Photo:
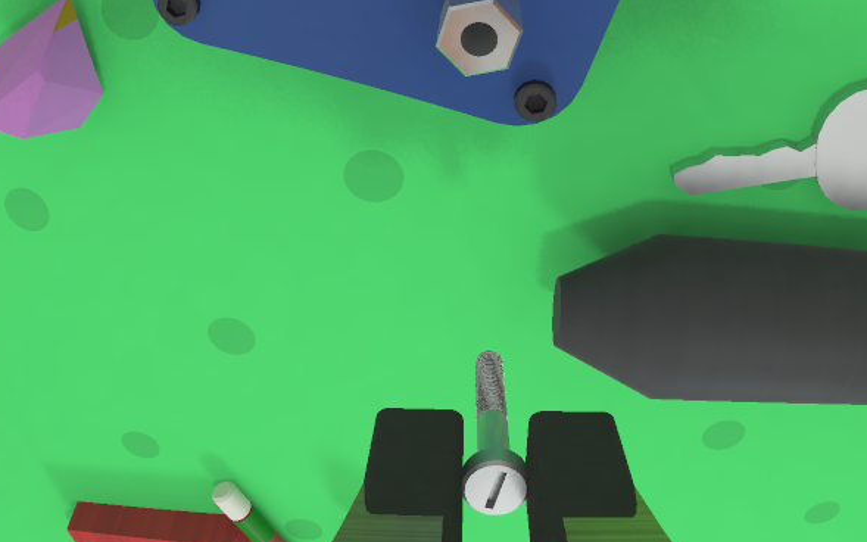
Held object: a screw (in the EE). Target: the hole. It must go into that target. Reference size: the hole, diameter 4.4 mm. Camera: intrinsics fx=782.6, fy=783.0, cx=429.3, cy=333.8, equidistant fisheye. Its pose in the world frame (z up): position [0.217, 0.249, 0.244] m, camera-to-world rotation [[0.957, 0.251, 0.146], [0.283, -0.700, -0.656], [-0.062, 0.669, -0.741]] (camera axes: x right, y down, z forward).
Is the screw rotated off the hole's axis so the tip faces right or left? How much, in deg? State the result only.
2° left

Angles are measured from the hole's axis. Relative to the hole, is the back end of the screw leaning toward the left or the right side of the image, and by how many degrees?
Toward the right side, 2 degrees

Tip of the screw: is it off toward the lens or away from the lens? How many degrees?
Away from the lens, 17°

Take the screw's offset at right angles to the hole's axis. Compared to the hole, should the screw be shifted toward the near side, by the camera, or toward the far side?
Toward the near side, 45 mm.

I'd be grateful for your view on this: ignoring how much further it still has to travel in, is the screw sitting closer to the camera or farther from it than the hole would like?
farther

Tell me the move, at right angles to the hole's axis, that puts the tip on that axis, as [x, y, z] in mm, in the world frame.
[-15.8, 42.2, 0.0]

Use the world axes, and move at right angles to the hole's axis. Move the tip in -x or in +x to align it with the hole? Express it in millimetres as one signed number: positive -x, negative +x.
16

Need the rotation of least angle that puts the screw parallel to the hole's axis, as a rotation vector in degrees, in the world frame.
[16, 4, 0]

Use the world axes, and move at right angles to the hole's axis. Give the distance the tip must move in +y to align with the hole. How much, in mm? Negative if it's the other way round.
42

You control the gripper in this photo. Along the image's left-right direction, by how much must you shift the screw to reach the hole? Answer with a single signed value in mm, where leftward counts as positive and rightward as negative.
+2 mm

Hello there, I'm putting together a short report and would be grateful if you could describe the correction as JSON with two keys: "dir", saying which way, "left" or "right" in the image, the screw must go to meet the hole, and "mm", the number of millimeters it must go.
{"dir": "left", "mm": 2}

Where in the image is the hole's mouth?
[479, 39]

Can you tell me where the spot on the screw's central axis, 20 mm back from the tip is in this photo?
[493, 438]

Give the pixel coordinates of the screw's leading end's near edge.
[489, 349]

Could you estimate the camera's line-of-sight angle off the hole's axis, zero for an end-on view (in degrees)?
20

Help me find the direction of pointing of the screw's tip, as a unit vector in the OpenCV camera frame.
[0.04, -0.43, 0.90]

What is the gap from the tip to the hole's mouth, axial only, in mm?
8

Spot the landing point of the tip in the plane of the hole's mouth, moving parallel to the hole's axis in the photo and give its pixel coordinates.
[489, 325]
